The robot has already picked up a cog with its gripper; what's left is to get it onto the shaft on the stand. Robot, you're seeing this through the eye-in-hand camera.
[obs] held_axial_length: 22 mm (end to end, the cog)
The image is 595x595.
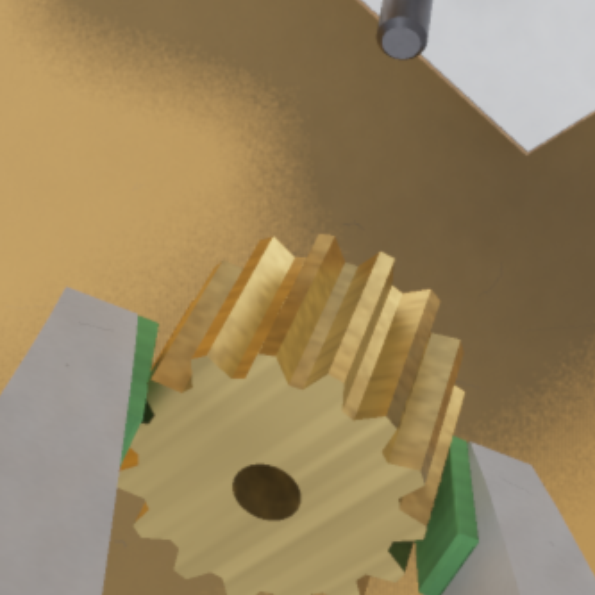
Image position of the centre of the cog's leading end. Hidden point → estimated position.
[323, 363]

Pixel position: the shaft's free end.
[401, 43]

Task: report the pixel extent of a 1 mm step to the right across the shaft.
8.3

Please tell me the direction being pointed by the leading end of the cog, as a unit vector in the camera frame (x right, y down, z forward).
[0.23, -0.60, 0.77]

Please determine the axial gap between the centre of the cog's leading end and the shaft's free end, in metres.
0.0493 m

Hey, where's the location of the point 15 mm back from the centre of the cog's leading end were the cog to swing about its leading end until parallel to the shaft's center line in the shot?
[303, 483]

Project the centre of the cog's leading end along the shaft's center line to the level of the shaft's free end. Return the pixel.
[374, 51]

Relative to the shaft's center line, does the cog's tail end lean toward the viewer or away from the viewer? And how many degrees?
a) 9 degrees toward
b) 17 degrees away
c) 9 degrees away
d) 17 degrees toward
d

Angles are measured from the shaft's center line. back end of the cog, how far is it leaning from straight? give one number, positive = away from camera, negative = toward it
-17°

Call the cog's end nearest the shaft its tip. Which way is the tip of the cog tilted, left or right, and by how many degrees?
Right, 8 degrees

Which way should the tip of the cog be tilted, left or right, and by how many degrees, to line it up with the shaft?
Left, 8 degrees

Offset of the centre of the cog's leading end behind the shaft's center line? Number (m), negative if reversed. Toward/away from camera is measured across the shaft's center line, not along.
+0.0018

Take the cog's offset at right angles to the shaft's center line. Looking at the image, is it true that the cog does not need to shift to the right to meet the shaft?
No

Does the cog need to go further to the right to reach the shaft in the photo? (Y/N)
Y
